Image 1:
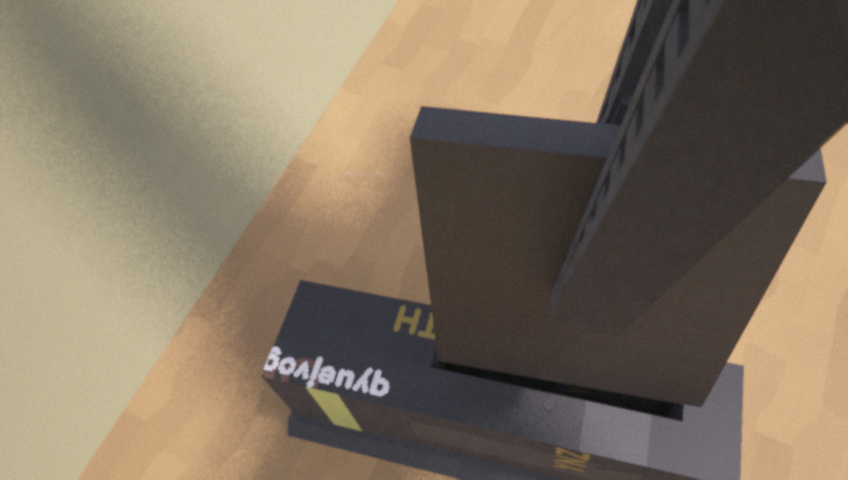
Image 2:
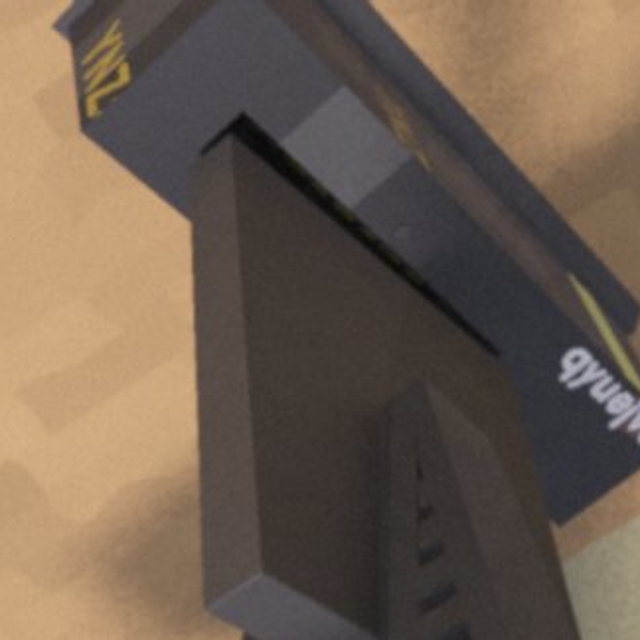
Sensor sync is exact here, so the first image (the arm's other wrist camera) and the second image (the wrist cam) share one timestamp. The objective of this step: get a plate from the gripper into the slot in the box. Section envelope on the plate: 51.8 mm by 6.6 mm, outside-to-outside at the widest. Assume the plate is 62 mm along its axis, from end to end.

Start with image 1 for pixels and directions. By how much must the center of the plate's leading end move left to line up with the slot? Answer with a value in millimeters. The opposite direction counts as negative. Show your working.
Leading end at (566, 369), slot at (553, 377)
Gap along the axis ≈ 6.1 mm
Pushed straight in, it lands at (564, 379)
Its miss has a component of 10.8 px right
Scale that way ≈ 4.89 px/mm
Offset = 10.8 / 4.89 = 2.2 mm
So: 2.2

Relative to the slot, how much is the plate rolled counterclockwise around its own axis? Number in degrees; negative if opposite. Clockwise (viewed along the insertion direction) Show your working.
Across its leading end, its midline runs from (441, 347) to (701, 392)
Matched to the slot, that would run from (442, 343) to (701, 397)
So it's rolled about 2° counterclockwise
So: 2

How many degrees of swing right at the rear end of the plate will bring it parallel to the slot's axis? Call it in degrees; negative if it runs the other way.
0

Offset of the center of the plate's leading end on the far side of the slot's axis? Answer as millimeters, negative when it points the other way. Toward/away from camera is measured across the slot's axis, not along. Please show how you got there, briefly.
Image 1: leading end at (566, 369), slot at (553, 377)
Image 2: leading end at (363, 278), slot at (364, 261)
Let g be the gap along the axis, d the offset away from image 1's camera, and s the offset to the right in image 1
s ≈ 2.2 mm
In image 1 it looks 2.0 mm out along the axis: 0.35 g + 0.94 d - 0.02 s = 2.0
In image 2 it looks 1.9 mm out along the axis: 0.58 g + 0.33 d - 0.75 s = 1.9
Solving: g = 6.2 mm, d = -0.1 mm
So: -0.1

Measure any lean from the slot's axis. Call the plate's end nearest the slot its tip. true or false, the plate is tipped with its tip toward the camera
true
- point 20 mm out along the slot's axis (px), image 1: (558, 339)
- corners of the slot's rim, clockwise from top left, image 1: (438, 337), (685, 387), (682, 421), (430, 367)
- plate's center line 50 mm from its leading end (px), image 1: (595, 202)
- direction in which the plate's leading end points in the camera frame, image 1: [0.08, 0.63, 0.77]
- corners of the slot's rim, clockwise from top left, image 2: (198, 150), (243, 110), (502, 353), (463, 384)
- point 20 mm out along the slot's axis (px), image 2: (400, 355)
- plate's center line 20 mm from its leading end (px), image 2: (382, 389)
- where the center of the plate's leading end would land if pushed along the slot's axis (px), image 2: (353, 251)

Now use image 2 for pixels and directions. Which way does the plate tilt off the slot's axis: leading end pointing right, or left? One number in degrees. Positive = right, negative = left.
7
